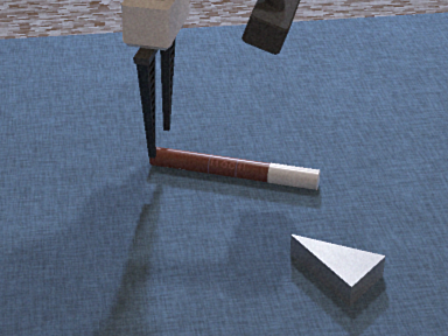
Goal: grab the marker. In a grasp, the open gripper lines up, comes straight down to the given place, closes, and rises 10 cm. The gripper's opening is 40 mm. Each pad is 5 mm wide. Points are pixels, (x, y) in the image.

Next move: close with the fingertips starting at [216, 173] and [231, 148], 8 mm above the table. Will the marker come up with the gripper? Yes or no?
Yes
